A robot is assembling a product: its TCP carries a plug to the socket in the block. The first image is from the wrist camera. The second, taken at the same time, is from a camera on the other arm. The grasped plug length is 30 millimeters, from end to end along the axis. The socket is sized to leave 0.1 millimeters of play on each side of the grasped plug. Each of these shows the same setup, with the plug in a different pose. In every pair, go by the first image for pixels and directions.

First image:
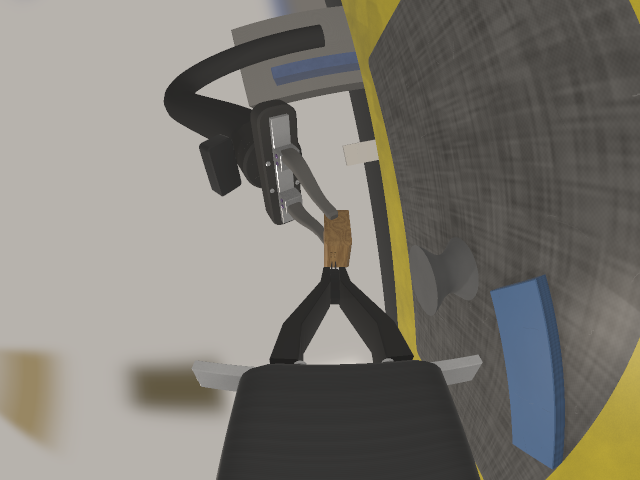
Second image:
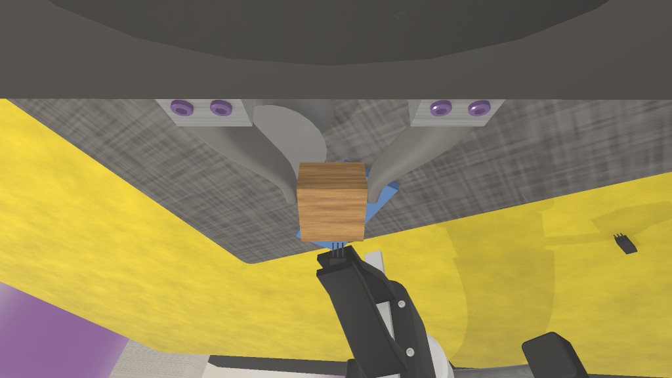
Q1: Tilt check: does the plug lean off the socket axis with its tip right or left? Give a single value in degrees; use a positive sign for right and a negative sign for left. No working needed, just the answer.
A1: 0

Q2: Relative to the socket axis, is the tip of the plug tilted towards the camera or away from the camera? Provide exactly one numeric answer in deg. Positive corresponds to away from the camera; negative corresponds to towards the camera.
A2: 0

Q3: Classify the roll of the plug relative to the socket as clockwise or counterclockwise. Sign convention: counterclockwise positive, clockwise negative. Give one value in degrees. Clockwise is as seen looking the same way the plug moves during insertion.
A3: 0
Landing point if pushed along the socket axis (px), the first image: (333, 254)

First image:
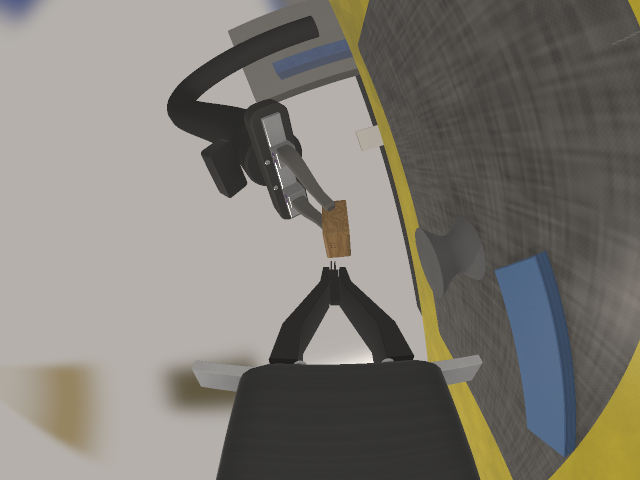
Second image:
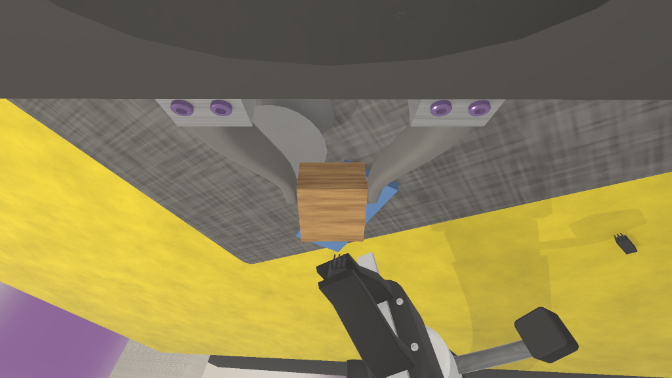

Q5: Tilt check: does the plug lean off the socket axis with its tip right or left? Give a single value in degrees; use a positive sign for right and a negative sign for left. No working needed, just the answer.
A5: -1

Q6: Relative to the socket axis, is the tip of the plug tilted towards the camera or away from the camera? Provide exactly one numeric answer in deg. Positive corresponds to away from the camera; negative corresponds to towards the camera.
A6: -6

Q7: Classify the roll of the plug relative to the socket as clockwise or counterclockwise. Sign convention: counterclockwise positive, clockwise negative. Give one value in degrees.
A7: -8
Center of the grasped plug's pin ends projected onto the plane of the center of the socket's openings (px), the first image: (332, 244)

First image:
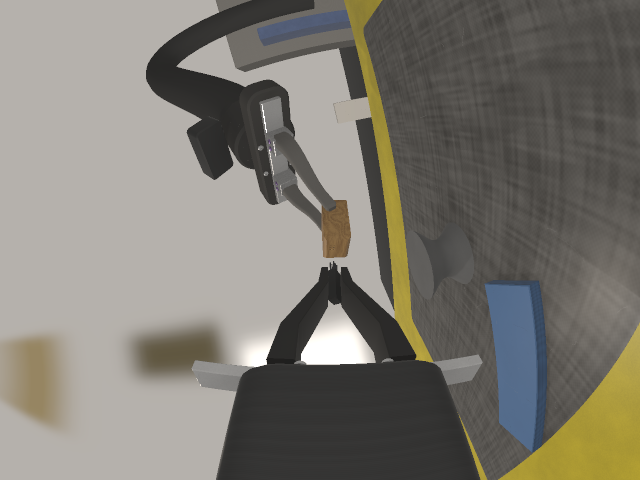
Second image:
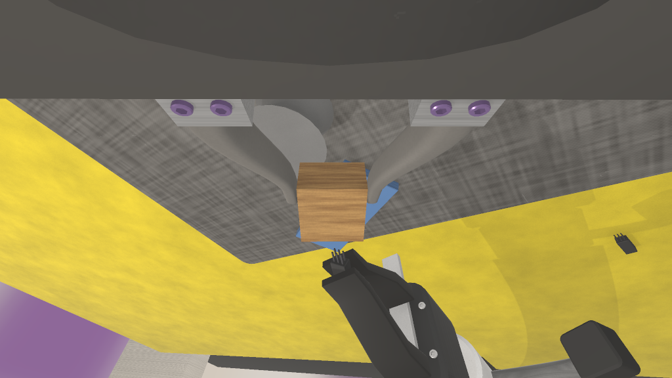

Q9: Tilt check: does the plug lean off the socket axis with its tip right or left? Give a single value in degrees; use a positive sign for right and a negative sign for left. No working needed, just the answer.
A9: +2

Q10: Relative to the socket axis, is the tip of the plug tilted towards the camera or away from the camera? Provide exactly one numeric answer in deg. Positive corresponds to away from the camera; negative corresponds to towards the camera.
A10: +10

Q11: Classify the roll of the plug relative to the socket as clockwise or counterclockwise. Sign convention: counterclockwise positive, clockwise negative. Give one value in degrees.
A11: +28
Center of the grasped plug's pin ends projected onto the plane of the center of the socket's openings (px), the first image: (332, 247)
